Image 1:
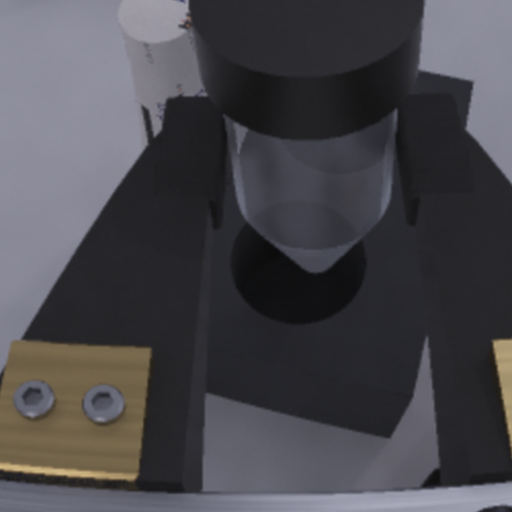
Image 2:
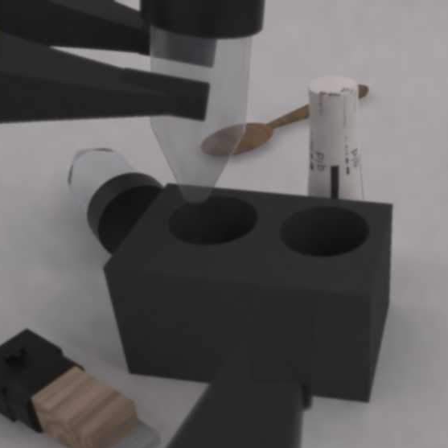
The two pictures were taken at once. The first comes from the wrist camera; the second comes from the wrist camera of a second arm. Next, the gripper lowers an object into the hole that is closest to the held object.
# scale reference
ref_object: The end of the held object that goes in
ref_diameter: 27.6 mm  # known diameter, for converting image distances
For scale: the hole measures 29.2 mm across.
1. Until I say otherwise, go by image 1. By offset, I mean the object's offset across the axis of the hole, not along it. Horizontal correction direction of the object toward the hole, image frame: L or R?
L

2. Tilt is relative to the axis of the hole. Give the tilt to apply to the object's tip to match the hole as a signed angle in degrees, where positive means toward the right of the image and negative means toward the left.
-2°

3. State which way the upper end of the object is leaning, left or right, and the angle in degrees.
Left, 2 degrees

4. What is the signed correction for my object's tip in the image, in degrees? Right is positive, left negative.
-2°

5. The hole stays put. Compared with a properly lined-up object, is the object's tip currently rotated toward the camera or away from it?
The tip is rotated 9° toward the camera.

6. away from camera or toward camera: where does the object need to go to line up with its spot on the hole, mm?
away from camera, 4 mm

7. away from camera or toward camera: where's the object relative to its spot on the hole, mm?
toward camera, 4 mm
